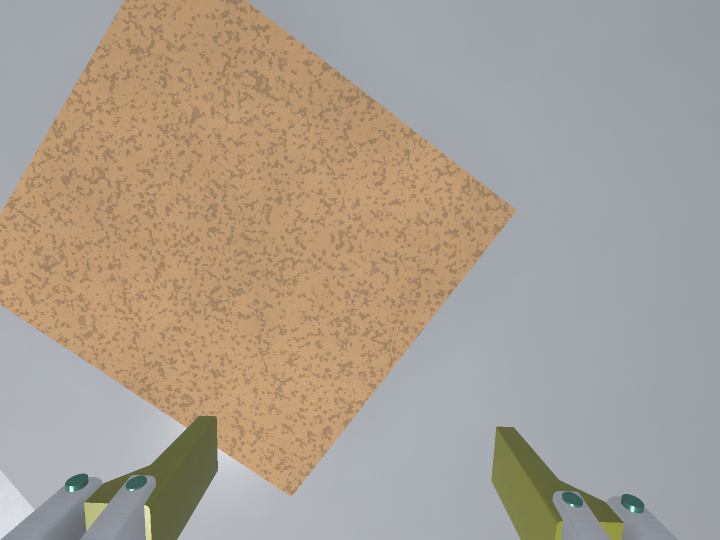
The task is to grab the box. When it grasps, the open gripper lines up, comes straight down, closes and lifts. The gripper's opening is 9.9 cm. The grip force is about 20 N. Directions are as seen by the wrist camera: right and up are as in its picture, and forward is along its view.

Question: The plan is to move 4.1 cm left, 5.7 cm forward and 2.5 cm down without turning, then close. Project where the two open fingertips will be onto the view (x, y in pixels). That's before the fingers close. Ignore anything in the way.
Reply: [183, 437] and [373, 444]

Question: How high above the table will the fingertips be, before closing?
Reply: 1.0 cm

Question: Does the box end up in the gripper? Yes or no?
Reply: No

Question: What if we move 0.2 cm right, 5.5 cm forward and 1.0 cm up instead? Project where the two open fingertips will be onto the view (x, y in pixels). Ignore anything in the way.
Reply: [263, 371] and [456, 378]
